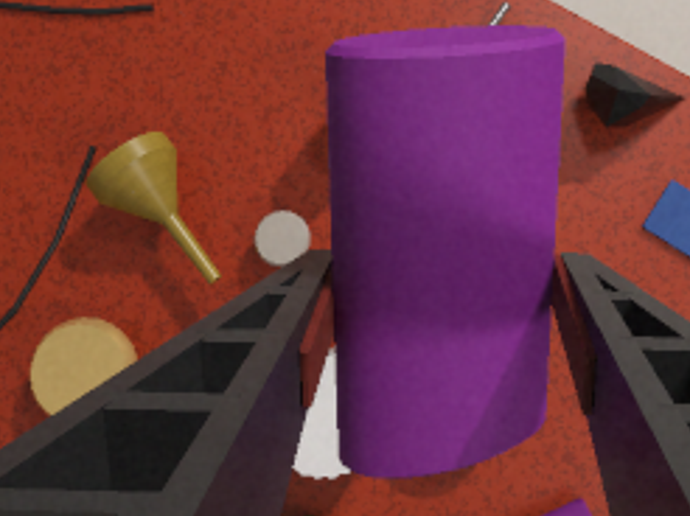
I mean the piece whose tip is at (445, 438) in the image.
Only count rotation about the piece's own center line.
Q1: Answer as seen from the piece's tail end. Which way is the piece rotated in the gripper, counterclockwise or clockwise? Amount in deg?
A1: Counterclockwise, 30°
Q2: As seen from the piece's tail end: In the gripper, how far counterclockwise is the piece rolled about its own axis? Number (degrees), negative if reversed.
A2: 30
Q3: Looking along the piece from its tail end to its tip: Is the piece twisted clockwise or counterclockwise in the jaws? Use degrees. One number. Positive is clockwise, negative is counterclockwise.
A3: -30
